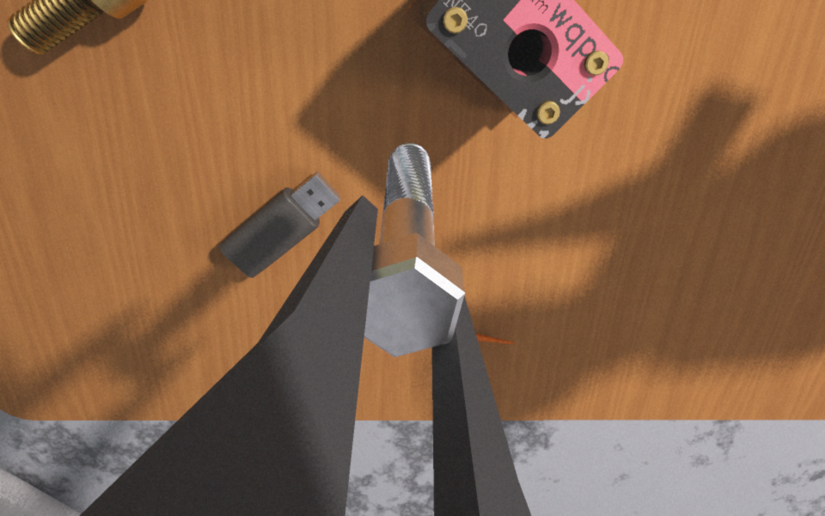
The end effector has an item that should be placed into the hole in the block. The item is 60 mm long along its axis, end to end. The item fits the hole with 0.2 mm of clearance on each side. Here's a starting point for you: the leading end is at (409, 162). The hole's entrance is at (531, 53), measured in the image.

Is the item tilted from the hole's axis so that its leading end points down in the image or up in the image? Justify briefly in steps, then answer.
Leading end at (409, 162)
50 mm back along its center line: (406, 276)
If it were straight, that would be at (416, 260)
The difference has a component of 15.7 px down in the image
At about 5.61 px/mm, that's 15.7 / 5.61 = 2.8 mm
Its rear end leans asin(2.8 / 50) = 3° that way, so its leading end points up in the image
Answer: up
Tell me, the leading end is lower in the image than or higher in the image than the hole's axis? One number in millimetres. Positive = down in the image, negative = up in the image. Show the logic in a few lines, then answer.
Leading end at (409, 162), hole at (531, 53)
Gap along the axis ≈ 10.1 mm
Pushed straight in, it lands at (408, 150)
Its miss has a component of 95.6 px down in the image
Scale that way ≈ 4.16 px/mm
Offset = 95.6 / 4.16 = 23.0 mm
Answer: 23.0
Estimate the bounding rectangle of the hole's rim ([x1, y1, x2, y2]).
[509, 29, 553, 76]
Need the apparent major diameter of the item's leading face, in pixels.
40 px
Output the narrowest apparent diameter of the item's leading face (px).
38 px
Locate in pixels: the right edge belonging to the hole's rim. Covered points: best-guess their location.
(553, 53)
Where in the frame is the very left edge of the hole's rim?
(509, 53)
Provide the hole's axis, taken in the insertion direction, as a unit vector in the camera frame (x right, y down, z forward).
[-0.04, -0.46, 0.89]
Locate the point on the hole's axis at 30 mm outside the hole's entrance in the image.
(566, 74)
